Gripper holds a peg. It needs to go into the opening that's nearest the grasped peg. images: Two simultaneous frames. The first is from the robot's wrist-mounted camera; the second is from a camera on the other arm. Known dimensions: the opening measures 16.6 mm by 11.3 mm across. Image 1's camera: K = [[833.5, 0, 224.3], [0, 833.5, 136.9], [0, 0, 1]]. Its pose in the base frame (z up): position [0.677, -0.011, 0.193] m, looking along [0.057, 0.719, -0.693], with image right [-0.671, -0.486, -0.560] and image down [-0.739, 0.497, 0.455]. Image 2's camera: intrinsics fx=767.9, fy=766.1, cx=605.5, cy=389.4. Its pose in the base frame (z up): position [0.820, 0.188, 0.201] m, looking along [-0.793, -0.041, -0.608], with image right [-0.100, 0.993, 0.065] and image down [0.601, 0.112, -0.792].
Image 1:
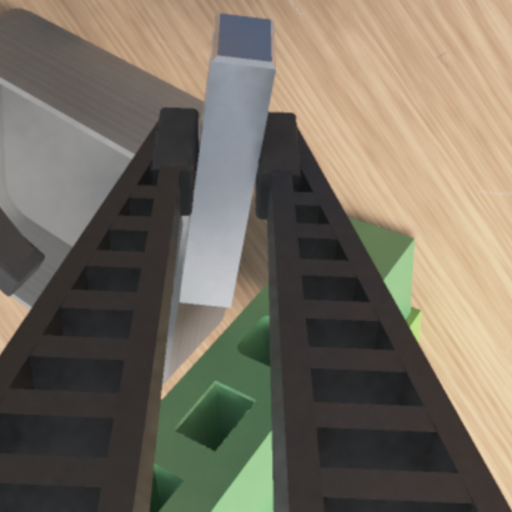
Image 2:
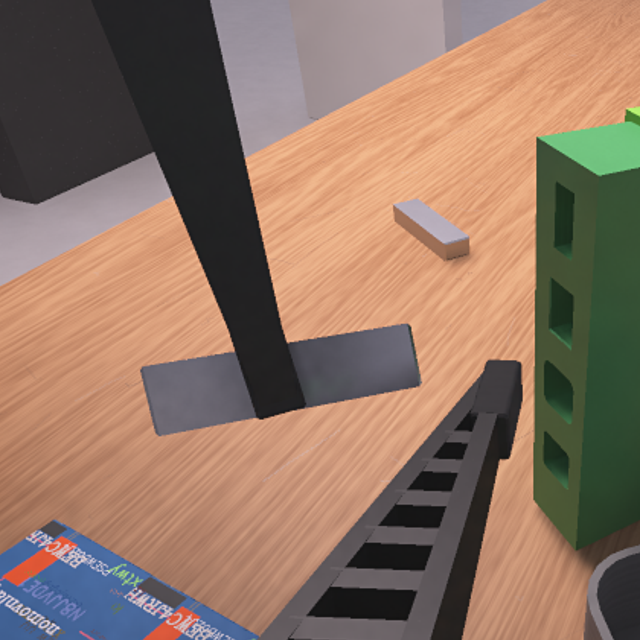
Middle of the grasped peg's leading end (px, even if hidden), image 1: [206, 278]
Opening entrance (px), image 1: [215, 414]
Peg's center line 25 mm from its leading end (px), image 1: [220, 188]
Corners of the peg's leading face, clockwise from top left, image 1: [187, 252], [228, 257], [226, 306], [183, 302]
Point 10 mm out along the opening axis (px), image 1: [212, 385]
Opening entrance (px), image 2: [560, 313]
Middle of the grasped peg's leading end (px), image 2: [414, 354]
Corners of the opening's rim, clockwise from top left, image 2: [550, 278], [573, 296], [570, 348], [549, 328]
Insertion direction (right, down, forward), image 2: [0.82, -0.31, 0.49]
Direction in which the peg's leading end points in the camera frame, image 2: [0.92, -0.19, 0.33]
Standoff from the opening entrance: 42.3 mm
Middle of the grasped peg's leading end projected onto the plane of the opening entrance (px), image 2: [557, 310]
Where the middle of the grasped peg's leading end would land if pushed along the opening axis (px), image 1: [220, 417]
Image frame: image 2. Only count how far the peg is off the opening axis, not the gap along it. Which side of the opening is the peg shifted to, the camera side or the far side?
The far side, 1.2 mm.
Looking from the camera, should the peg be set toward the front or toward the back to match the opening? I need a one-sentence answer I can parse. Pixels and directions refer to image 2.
It should be set toward the front.
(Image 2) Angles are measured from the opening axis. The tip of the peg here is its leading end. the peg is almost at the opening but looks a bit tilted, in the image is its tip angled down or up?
its tip is angled down.
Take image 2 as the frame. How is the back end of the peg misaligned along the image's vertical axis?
Tilted up
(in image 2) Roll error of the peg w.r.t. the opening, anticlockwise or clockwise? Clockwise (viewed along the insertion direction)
Anticlockwise
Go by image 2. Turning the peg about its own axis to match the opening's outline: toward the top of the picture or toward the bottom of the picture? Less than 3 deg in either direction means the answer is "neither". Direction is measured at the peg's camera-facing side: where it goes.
Down
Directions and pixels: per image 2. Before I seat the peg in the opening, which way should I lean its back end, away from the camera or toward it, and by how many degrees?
Toward the camera, by 11 degrees.
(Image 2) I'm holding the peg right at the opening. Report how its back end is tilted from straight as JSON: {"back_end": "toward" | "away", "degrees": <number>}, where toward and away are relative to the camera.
{"back_end": "away", "degrees": 11}
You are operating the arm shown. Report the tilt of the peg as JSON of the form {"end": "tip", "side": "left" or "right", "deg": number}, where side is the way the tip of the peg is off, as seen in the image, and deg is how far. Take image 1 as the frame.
{"end": "tip", "side": "left", "deg": 10}
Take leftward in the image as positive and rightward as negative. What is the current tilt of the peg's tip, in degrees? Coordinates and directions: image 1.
10°
